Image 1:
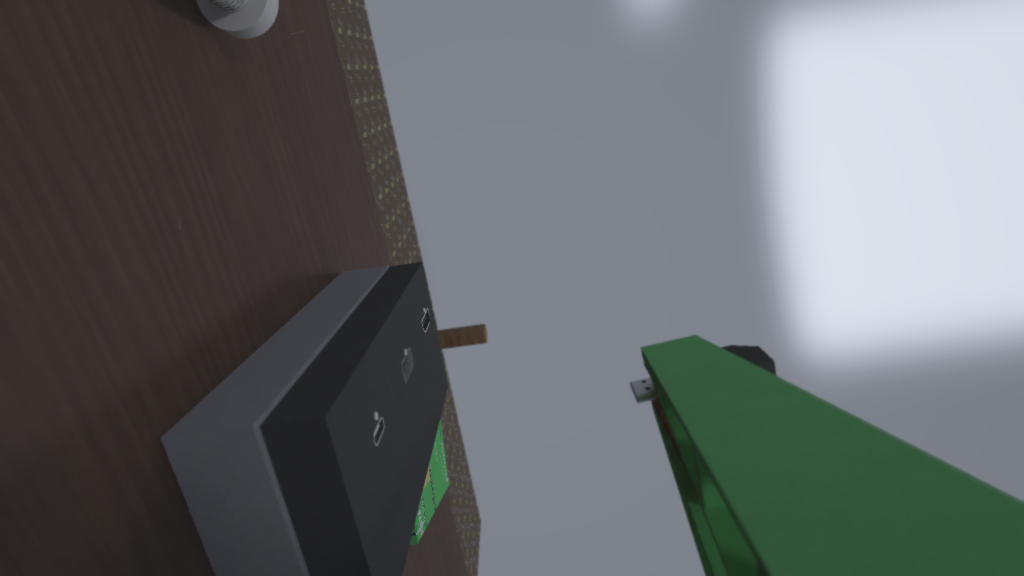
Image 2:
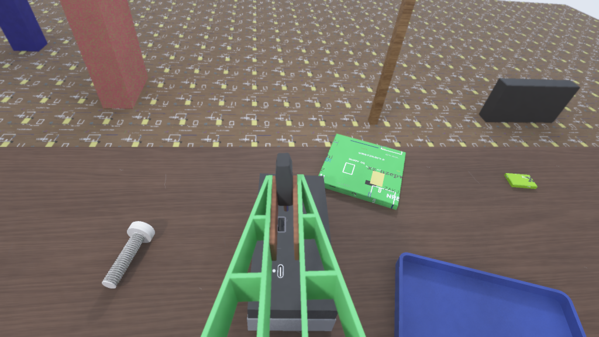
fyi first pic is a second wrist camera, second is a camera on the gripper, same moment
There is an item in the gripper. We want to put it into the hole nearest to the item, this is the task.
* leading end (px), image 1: [633, 392]
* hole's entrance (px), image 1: [379, 431]
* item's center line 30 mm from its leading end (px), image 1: [756, 365]
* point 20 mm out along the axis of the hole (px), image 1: [458, 421]
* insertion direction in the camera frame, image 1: [-0.99, 0.14, 0.06]
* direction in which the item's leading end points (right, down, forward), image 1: [-0.97, 0.23, 0.08]
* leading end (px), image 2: [286, 205]
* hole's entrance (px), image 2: [280, 271]
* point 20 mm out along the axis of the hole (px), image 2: [281, 254]
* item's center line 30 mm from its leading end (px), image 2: [283, 163]
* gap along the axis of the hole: 63.1 mm
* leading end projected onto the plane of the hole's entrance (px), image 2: [281, 266]
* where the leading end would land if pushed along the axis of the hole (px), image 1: [382, 424]
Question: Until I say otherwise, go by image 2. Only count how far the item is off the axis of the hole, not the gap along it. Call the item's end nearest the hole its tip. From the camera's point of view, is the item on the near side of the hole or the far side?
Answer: The far side.
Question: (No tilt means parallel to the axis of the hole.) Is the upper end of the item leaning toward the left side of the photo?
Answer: Yes
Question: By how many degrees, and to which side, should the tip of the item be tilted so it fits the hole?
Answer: 6° to the left
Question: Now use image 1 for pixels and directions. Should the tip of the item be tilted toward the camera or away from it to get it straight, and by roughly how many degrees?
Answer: Toward the camera, 3°
